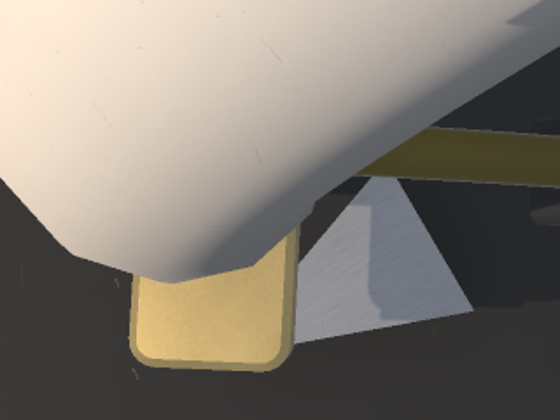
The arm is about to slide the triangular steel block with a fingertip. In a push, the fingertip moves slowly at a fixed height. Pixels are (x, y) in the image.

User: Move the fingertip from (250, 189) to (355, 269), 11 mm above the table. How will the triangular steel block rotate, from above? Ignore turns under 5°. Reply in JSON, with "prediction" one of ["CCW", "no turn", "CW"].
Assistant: {"prediction": "no turn"}
